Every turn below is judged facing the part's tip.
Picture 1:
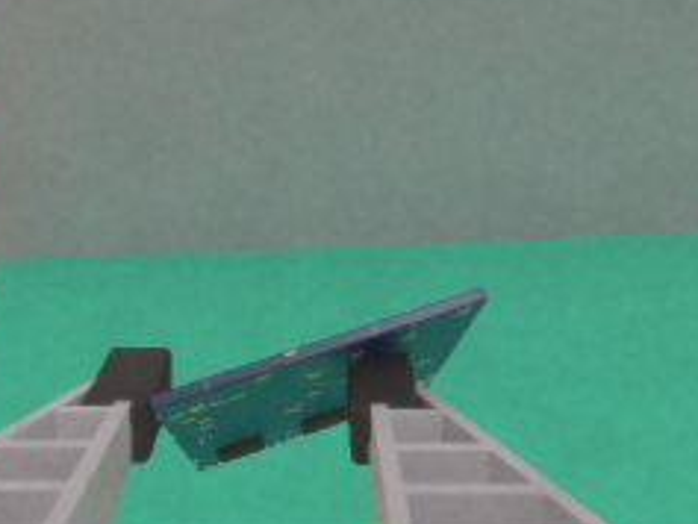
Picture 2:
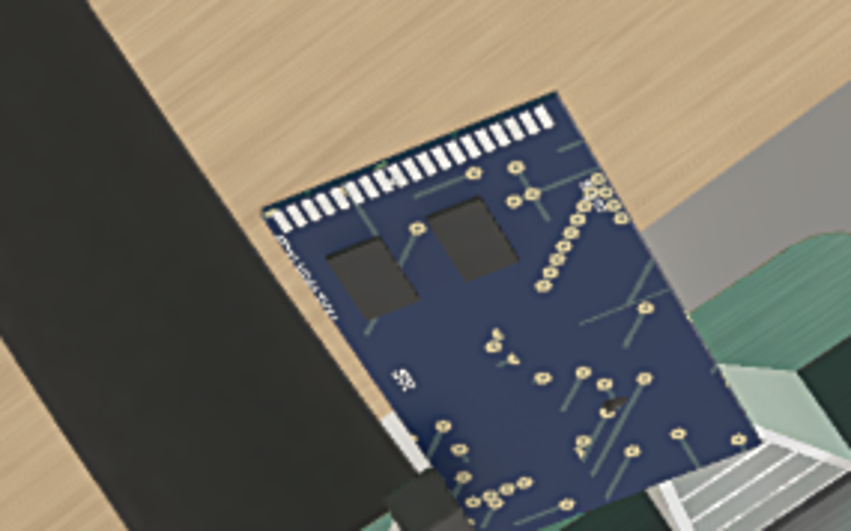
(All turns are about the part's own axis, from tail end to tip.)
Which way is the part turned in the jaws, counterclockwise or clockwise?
Clockwise
